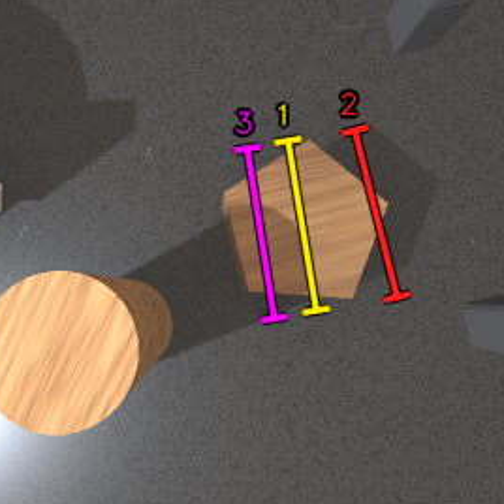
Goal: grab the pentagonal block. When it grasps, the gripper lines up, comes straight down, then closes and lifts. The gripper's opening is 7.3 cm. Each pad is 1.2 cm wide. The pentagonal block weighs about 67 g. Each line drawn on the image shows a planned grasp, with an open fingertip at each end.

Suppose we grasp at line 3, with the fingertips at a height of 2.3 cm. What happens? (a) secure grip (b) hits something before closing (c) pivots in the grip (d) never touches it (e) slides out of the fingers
a
